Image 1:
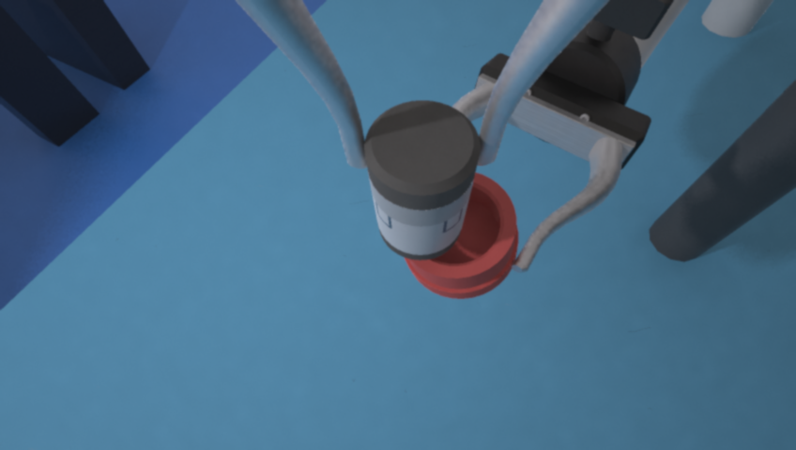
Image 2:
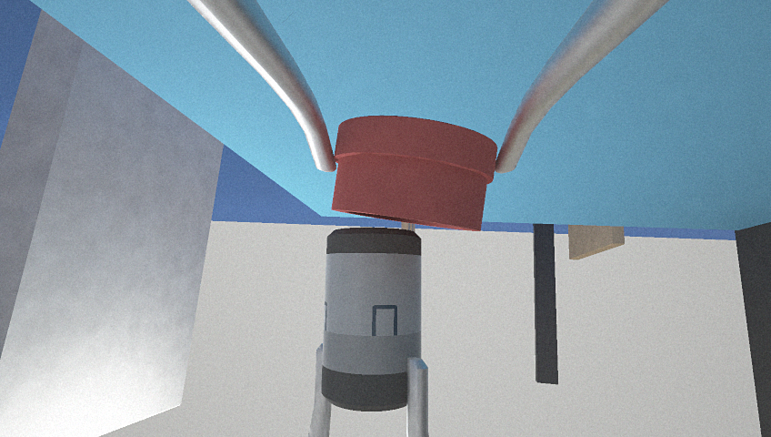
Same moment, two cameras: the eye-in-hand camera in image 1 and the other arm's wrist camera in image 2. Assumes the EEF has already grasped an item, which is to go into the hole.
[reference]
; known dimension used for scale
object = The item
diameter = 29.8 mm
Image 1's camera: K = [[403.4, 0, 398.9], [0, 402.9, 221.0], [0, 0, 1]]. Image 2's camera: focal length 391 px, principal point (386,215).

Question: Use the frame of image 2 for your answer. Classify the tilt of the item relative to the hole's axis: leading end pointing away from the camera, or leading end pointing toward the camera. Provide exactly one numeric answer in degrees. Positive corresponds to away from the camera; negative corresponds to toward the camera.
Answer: 6

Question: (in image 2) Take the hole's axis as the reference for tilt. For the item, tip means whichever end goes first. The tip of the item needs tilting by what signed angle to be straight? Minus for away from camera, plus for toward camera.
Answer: +6°

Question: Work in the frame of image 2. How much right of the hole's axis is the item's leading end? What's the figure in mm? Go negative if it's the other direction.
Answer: -9

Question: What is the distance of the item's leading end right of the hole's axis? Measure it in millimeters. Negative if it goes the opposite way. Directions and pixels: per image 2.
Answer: -9

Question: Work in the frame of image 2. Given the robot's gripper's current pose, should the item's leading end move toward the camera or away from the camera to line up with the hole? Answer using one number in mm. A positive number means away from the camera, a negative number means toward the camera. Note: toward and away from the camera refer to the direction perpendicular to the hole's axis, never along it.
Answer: -9

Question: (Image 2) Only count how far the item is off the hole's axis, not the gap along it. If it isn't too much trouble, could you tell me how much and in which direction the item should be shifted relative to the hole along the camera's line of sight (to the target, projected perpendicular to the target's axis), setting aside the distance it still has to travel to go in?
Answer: 9 mm toward the camera

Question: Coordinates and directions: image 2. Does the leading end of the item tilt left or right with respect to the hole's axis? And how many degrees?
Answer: Left, 7 deg

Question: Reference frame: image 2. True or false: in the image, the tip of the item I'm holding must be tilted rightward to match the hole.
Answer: True
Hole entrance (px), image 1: (455,221)
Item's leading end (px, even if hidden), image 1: (419,223)
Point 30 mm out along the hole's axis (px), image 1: (447,180)
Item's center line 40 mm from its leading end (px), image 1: (421,161)
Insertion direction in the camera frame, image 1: [0.20, 0.41, 0.89]
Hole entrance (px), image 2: (405,220)
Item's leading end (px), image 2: (374,232)
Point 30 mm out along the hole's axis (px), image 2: (390,322)
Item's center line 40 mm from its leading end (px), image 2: (371,363)
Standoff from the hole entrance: 5 mm
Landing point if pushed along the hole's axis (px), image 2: (376,217)
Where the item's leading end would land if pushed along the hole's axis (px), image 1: (421,228)
